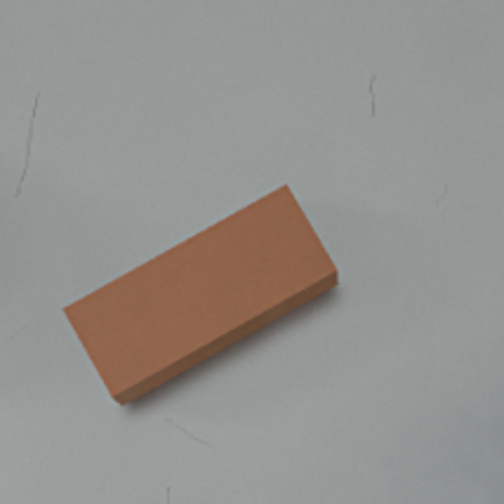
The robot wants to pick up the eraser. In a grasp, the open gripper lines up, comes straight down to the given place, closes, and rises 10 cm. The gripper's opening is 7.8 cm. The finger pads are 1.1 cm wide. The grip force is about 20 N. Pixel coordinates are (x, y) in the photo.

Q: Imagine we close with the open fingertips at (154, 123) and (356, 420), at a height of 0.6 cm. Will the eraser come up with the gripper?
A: Yes.
